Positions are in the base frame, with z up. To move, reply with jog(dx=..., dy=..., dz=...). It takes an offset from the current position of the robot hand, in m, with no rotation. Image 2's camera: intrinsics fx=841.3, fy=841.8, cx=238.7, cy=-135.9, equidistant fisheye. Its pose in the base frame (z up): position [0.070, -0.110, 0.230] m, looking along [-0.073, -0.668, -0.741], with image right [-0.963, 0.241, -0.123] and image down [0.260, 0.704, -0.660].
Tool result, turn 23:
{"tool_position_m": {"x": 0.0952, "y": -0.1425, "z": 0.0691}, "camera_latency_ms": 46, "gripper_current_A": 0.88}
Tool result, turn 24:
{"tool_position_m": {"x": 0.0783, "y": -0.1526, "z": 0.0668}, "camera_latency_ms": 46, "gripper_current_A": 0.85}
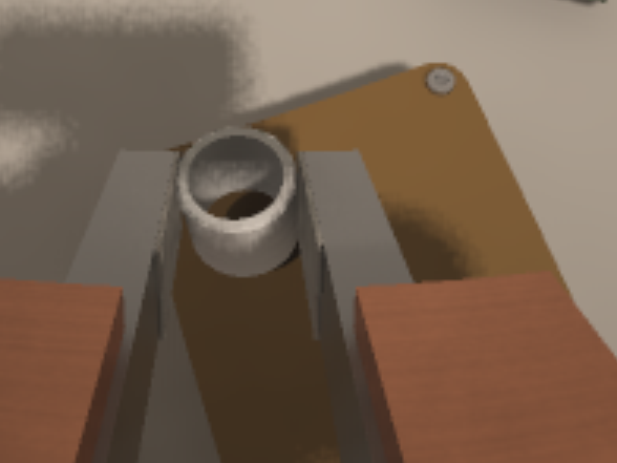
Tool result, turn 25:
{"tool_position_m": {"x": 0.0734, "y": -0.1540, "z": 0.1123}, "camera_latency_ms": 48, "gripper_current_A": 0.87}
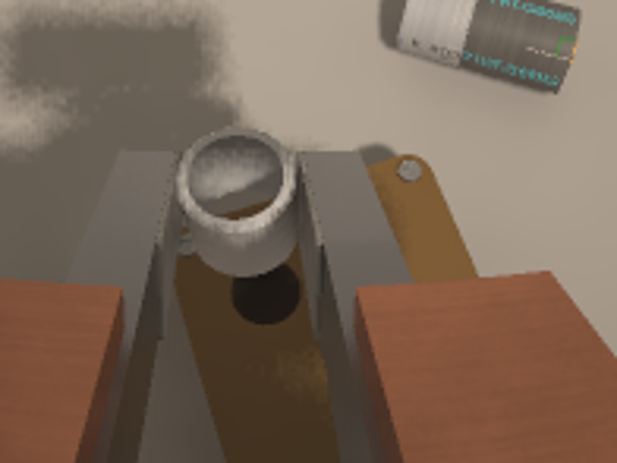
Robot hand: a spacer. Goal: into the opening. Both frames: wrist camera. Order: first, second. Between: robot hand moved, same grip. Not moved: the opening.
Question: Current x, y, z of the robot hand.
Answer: {"x": 0.0734, "y": -0.1540, "z": 0.1123}
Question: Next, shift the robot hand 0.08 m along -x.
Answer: jog(dx=-0.0800, dy=0.0000, dz=0.0000)
